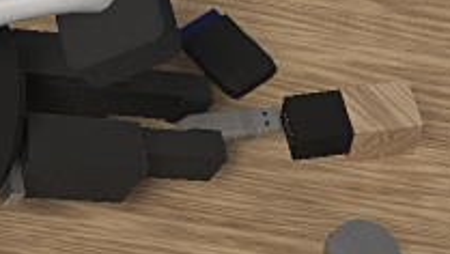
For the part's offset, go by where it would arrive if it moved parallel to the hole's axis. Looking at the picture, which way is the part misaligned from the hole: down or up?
Up
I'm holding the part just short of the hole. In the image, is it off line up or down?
up
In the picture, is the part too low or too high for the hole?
It's too high in the picture.
